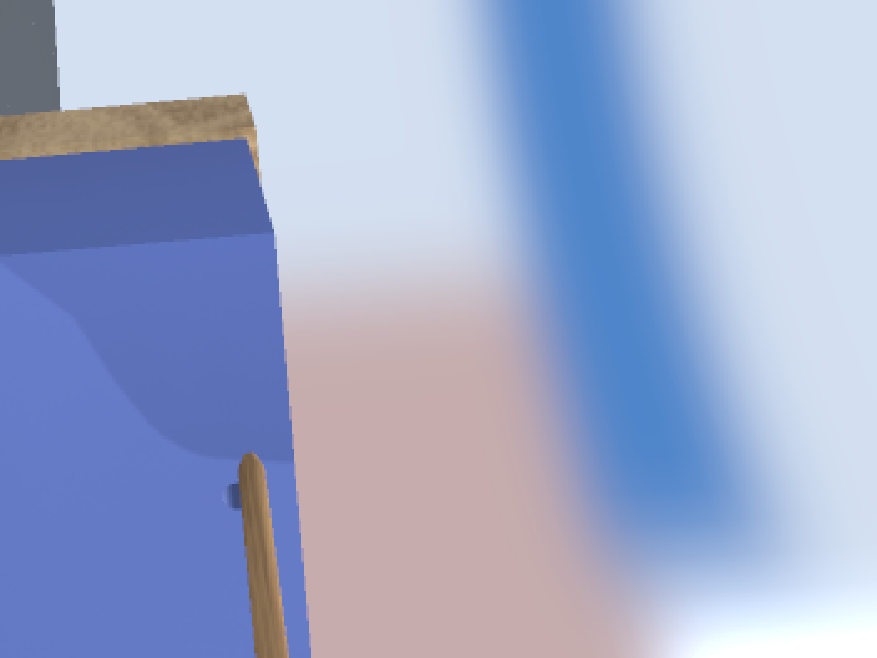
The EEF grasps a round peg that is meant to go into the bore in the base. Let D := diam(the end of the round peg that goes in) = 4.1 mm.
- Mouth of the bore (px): [237, 496]
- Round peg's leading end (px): [250, 458]
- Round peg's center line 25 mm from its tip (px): [265, 602]
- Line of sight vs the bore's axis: 39.1 deg
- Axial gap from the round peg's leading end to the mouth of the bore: 6.2 mm
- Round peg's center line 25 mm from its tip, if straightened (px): [270, 590]
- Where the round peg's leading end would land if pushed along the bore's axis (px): [245, 432]
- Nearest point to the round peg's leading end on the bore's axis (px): [241, 524]
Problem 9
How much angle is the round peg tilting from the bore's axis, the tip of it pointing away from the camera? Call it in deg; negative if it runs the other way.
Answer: -4.3
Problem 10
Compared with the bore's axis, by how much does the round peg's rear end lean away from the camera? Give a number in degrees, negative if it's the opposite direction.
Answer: 4.3
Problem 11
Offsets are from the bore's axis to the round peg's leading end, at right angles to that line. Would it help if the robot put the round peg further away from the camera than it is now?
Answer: Yes
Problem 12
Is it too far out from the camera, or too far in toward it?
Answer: Too far in toward the camera, 11.2 mm.
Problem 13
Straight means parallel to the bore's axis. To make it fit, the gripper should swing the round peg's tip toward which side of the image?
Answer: Left
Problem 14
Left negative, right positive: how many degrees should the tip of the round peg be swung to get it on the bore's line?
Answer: -2.0°
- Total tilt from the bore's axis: 4.7 deg
